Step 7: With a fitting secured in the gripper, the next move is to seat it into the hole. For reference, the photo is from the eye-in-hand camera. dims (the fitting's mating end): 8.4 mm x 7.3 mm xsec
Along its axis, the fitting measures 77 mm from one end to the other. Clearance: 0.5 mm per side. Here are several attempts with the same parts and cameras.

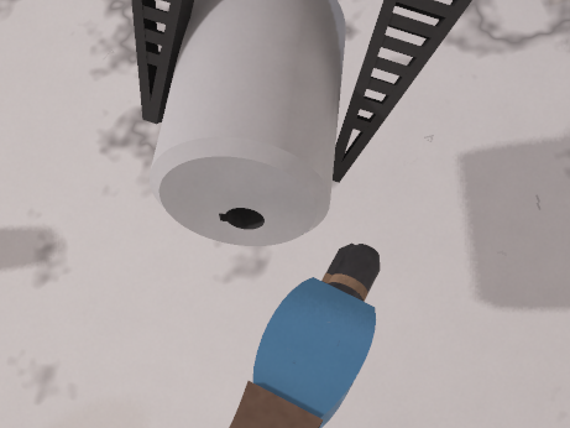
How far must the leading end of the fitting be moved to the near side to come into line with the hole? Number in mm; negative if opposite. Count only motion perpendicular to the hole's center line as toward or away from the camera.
-8.9
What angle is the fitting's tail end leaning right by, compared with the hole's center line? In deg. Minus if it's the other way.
-21
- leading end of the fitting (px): (367, 252)
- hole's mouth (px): (244, 218)
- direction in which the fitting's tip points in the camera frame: [0.47, -0.80, 0.37]

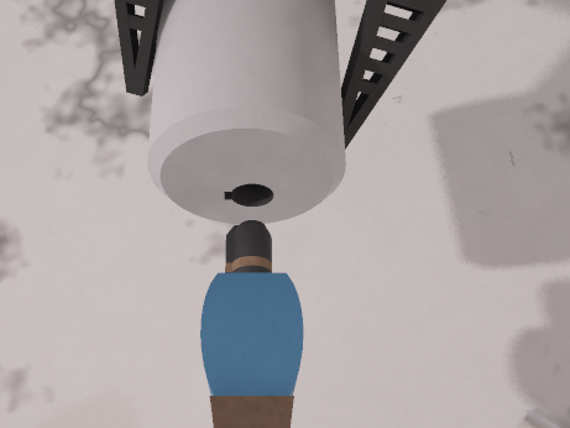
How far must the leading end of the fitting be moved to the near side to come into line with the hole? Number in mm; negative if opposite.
0.0
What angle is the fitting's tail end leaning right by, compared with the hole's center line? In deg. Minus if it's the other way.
0
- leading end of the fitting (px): (252, 226)
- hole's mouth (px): (252, 195)
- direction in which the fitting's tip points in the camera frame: [-0.01, -0.92, 0.39]

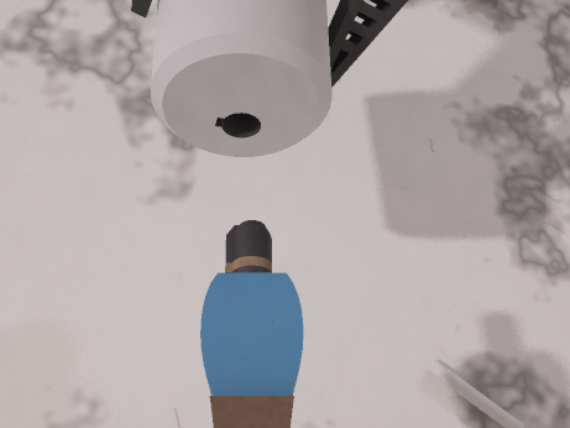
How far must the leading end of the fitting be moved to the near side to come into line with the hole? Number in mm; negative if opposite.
-4.1
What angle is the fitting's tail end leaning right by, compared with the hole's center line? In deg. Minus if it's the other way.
0
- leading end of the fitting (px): (252, 226)
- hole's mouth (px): (241, 125)
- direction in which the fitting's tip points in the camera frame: [-0.01, -0.92, 0.39]

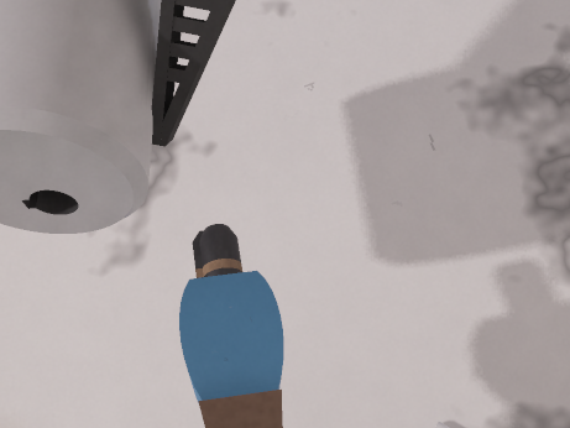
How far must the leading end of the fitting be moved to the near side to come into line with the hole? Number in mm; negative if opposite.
2.7
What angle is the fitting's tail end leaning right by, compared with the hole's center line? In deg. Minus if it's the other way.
8
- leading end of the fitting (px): (216, 230)
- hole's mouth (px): (53, 202)
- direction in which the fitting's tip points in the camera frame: [-0.15, -0.90, 0.40]

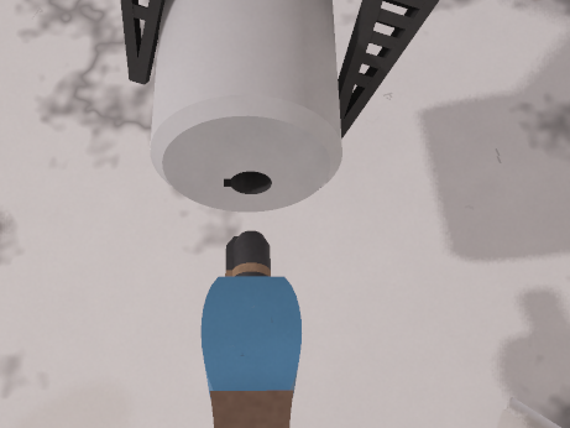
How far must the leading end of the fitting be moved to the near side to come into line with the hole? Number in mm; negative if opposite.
2.2
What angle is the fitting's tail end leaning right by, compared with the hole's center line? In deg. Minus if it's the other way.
0
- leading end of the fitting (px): (251, 237)
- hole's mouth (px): (250, 183)
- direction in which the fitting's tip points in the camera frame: [-0.01, -0.87, 0.49]

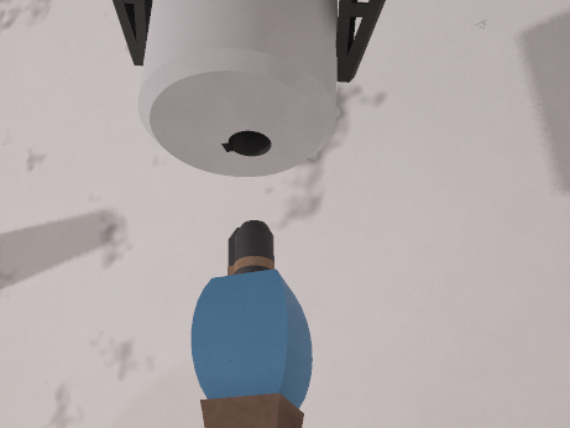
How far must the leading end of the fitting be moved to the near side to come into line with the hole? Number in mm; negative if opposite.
4.0
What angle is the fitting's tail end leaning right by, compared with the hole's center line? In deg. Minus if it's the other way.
3
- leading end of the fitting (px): (254, 226)
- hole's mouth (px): (249, 143)
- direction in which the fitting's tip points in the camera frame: [-0.01, -0.92, 0.39]

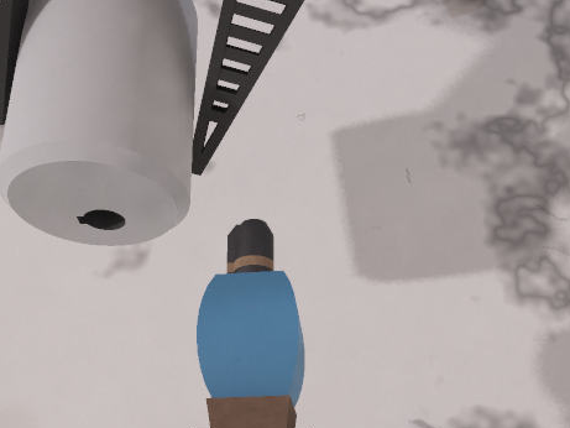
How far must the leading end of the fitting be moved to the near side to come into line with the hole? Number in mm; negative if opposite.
-12.2
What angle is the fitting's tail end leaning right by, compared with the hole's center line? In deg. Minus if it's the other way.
0
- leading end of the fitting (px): (253, 225)
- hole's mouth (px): (104, 220)
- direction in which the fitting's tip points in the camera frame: [-0.01, -0.93, 0.38]

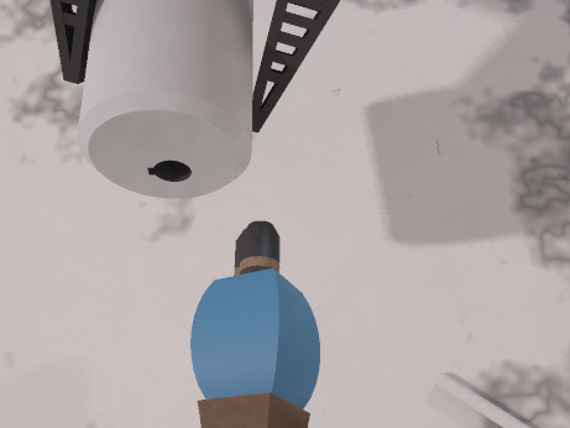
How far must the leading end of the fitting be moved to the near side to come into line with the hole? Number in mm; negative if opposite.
-14.4
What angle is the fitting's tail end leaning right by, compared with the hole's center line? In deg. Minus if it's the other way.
-1
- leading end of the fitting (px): (260, 227)
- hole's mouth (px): (172, 171)
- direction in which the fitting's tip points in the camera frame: [0.02, -0.92, 0.39]
